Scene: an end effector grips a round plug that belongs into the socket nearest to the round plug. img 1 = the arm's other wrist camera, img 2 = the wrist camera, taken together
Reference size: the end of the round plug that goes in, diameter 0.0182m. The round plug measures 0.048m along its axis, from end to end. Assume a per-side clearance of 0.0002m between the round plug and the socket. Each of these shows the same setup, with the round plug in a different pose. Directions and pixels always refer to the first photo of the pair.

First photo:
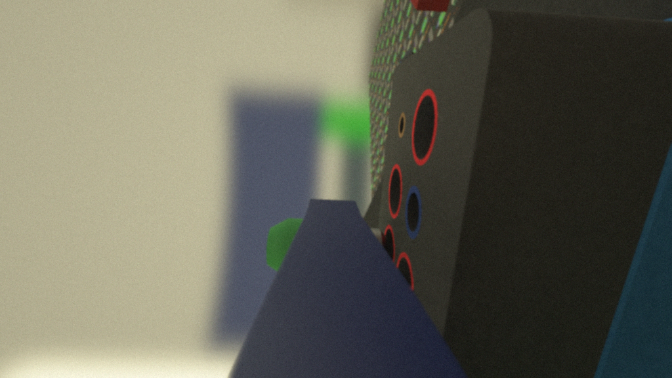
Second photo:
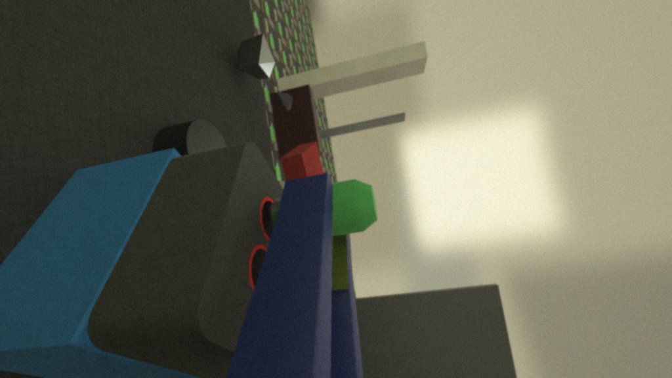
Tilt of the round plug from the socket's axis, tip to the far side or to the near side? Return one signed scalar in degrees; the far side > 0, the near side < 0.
0
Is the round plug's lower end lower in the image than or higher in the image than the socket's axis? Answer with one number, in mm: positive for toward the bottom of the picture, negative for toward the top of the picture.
0.0
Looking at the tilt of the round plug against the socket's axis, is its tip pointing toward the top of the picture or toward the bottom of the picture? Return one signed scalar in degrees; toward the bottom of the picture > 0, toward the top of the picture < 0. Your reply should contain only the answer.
0
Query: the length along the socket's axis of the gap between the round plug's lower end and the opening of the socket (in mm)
1.7 mm

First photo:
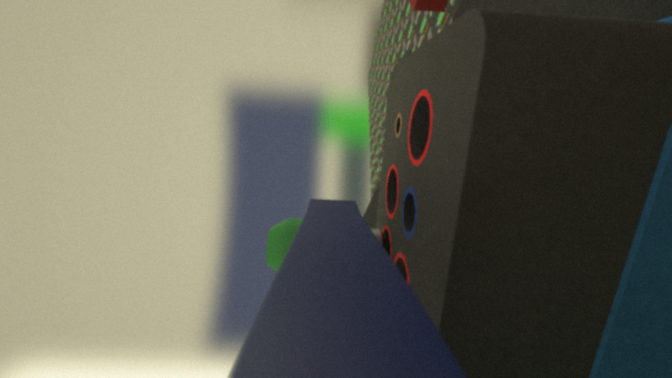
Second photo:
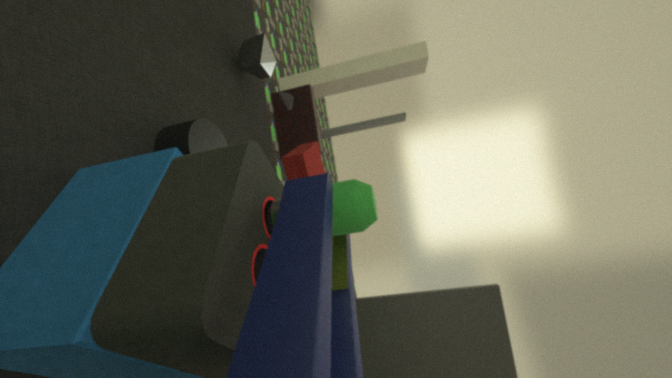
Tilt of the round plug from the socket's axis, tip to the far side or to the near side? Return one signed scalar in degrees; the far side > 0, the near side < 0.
0
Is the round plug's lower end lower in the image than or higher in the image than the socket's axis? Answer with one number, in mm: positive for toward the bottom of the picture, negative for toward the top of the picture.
-0.1
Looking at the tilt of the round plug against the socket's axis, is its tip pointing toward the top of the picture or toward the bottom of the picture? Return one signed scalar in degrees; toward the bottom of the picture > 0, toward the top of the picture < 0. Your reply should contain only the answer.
0
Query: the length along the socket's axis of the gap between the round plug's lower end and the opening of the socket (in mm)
0.5 mm

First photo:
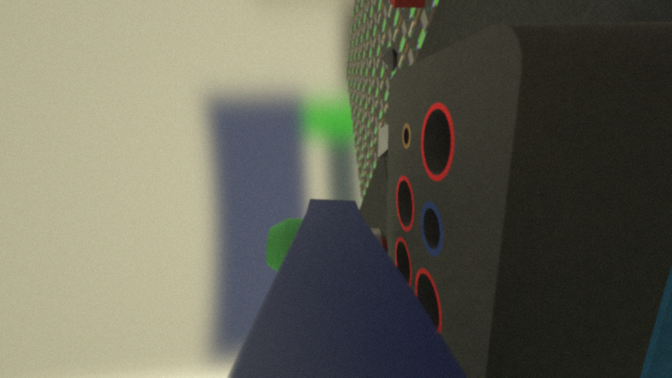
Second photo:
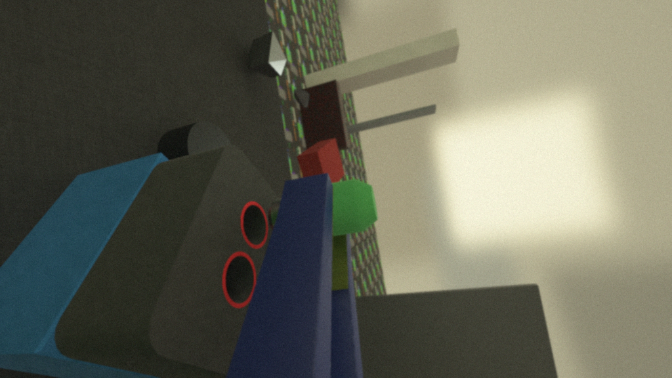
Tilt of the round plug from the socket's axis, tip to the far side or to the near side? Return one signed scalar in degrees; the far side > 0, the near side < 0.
-1
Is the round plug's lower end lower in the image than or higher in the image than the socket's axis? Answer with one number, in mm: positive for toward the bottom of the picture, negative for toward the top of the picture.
-5.8
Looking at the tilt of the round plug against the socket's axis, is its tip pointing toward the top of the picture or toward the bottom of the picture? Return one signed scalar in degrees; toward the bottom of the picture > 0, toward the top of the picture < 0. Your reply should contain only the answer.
6
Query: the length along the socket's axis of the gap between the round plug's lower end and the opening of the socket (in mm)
6.5 mm

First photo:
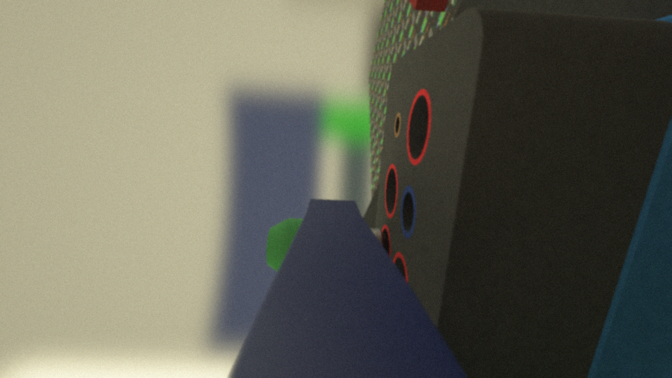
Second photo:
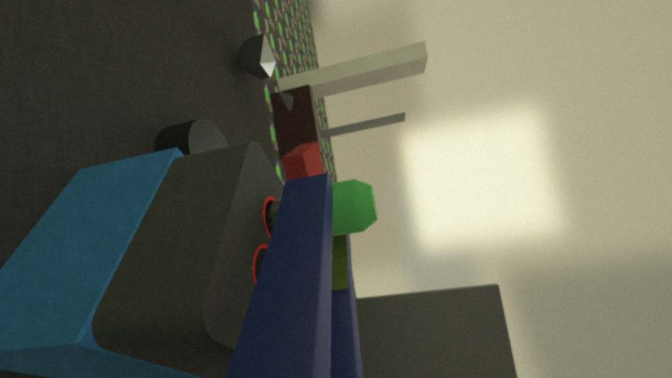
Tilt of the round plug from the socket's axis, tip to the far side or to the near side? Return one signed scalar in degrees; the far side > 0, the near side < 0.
0
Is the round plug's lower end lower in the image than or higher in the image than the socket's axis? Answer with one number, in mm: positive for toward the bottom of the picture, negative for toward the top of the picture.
0.0
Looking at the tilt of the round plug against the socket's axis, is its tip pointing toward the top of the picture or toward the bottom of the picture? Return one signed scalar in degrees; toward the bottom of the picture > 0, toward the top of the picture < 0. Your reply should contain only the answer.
0
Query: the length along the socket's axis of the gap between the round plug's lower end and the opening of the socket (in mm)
0.2 mm

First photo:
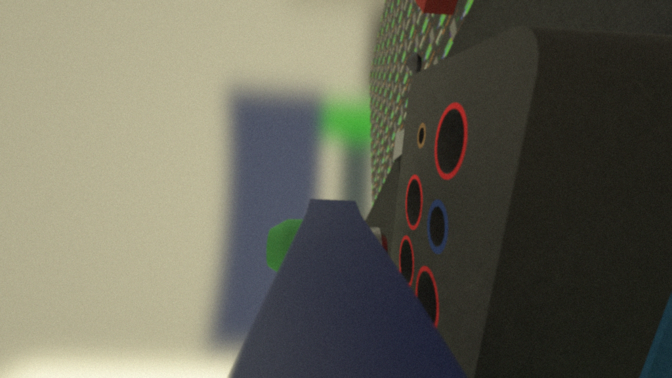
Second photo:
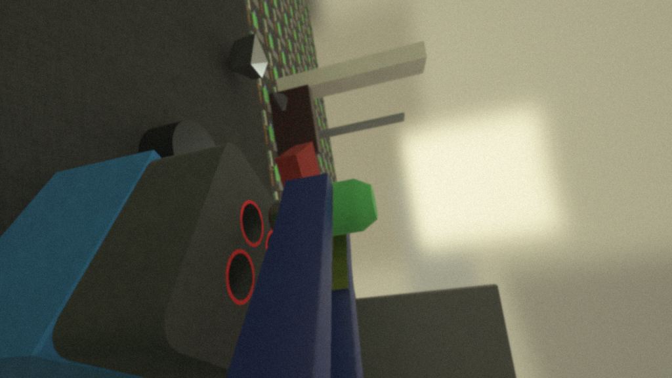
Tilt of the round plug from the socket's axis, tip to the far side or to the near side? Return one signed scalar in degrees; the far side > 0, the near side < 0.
0
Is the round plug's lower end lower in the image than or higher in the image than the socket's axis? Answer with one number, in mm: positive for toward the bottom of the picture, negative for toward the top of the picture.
-4.8
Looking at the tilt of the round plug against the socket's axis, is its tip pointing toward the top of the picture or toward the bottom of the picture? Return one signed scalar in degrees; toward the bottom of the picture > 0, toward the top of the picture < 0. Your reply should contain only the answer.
-1
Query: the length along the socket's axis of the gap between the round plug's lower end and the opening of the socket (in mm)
8.8 mm

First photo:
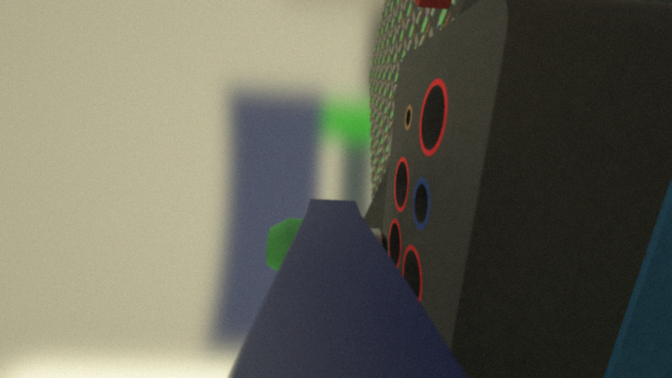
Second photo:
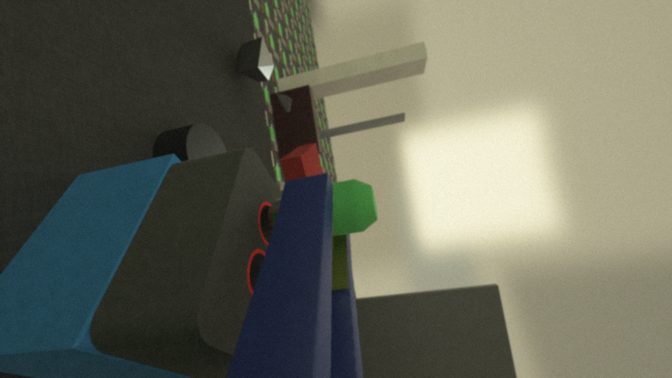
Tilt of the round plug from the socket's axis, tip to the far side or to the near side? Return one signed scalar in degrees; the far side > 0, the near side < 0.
0
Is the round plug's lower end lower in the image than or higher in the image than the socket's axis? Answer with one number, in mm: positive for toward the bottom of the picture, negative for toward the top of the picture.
2.6
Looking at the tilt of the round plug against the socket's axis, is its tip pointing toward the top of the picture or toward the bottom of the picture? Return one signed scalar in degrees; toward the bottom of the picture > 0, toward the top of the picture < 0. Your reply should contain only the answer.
0
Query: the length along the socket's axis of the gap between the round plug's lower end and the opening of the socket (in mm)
3.9 mm
